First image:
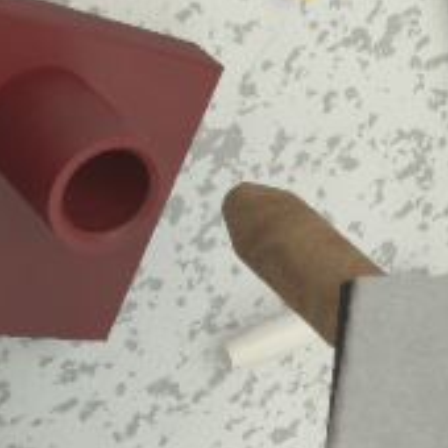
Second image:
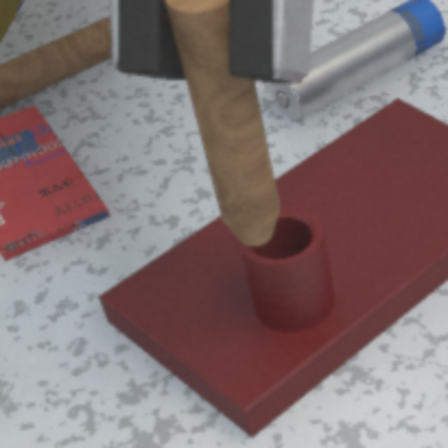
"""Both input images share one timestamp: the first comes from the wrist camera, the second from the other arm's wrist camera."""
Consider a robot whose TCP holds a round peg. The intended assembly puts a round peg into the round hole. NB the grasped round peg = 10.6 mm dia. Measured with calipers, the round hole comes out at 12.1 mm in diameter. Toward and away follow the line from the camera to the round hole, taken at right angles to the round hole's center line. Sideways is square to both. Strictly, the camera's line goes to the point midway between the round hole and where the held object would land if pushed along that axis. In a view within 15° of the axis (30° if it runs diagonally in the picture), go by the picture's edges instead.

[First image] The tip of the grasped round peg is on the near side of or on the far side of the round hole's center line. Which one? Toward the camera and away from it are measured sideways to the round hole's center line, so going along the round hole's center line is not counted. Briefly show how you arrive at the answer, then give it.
The first image: leading end at (241, 201), round hole at (110, 195)
The second image: leading end at (256, 235), round hole at (280, 234)
Let g be the gap along the axis, d the offset away from the first image's camera, and s the offset downward in the first image
s ≈ -10.8 mm
In the first image it looks 11.2 mm out along the axis: 0.67 g + 0.74 d + 0.03 s = 11.2
In the second image it looks -4.3 mm across the axis (right is positive): -1.0 d - 0.1 s = -4.3
Solving: g = 11.3 mm, d = 5.4 mm
Answer: far side
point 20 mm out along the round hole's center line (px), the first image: (193, 279)
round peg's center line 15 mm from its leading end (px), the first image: (308, 264)
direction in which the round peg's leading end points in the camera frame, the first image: [-0.63, -0.57, 0.53]
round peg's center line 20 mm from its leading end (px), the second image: (236, 149)
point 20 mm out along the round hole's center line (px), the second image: (264, 155)
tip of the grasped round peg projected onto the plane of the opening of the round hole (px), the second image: (266, 278)
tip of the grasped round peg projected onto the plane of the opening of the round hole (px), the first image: (194, 158)
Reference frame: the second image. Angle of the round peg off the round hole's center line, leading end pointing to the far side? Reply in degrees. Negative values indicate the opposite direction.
0
